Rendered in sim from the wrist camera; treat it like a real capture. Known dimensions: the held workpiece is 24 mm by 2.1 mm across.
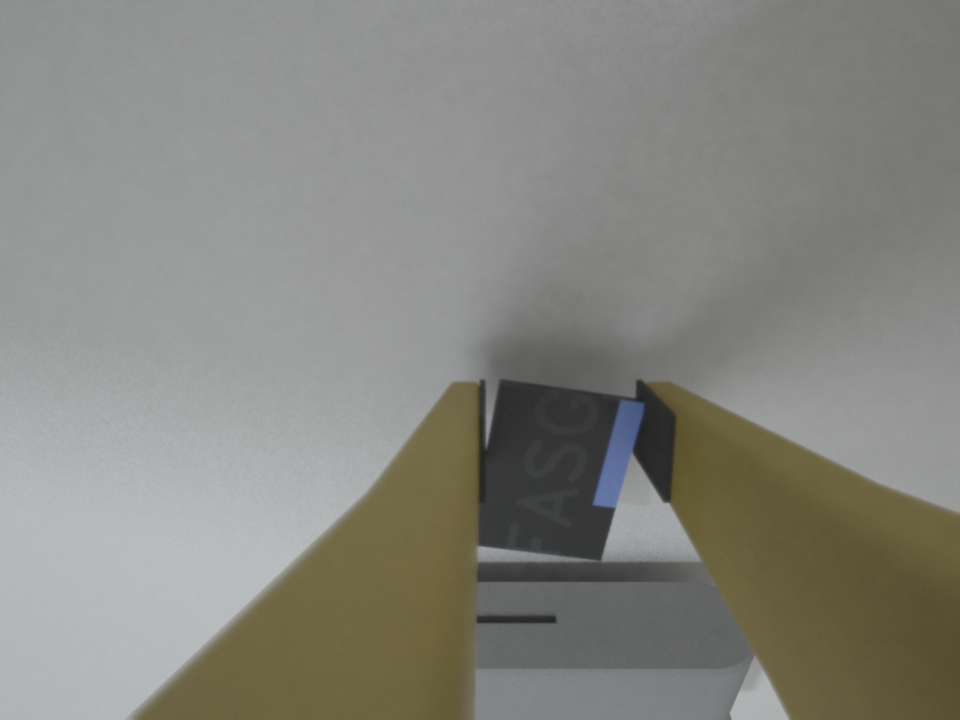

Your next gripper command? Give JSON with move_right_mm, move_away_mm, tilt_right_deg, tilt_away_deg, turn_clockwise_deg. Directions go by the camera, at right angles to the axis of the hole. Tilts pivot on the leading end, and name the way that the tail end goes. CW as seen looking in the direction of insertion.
{"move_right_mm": -6.7, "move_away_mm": 2.8, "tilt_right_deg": -8, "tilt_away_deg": -14, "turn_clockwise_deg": 0}

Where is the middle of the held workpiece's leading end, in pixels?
(535, 550)

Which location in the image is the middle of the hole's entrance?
(497, 617)

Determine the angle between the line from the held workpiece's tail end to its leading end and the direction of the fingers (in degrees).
80.8°

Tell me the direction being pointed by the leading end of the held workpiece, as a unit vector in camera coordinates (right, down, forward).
[-0.16, 0.91, 0.38]

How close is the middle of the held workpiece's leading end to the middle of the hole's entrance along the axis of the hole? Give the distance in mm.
25.5 mm

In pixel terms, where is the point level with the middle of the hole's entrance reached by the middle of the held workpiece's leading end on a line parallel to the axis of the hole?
(529, 631)

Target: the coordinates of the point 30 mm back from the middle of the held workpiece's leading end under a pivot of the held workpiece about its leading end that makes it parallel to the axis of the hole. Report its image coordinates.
(544, 423)

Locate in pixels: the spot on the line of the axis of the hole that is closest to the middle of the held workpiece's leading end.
(499, 536)
